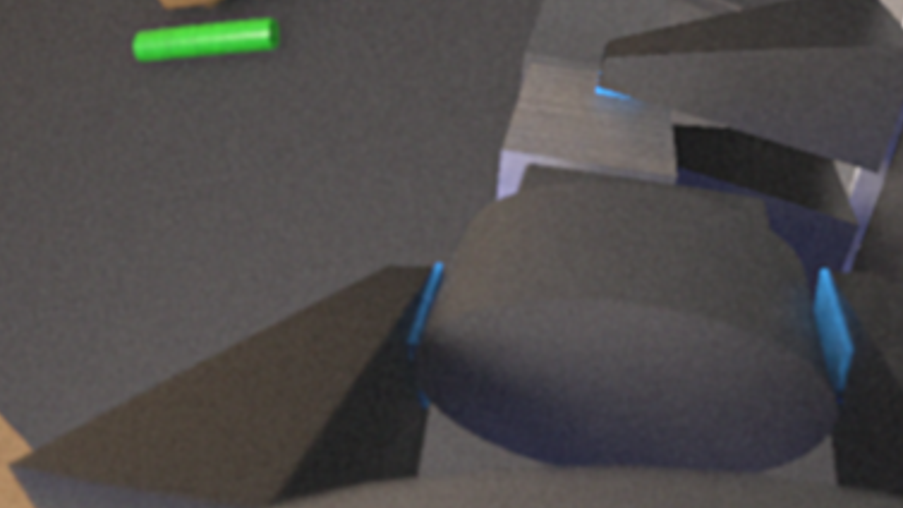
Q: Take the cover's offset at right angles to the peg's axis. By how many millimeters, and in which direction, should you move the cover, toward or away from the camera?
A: 1 mm toward the camera
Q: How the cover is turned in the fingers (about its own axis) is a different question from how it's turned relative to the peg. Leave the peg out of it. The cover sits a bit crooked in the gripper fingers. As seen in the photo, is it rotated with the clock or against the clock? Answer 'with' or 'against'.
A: with
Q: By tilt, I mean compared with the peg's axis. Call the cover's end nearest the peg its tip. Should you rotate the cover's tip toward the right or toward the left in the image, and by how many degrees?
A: Toward the left, 1.8°
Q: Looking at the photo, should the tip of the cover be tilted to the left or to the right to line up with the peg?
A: To the left.
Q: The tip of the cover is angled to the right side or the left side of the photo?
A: It is angled to the right side.
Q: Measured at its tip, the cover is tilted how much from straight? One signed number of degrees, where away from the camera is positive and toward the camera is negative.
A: +1.8°
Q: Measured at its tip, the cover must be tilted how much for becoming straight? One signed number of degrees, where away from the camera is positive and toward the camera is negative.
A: -1.8°
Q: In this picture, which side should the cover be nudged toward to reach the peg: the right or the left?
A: It should be nudged toward the left.
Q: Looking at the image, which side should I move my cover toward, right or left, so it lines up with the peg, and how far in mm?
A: Left, 8 mm
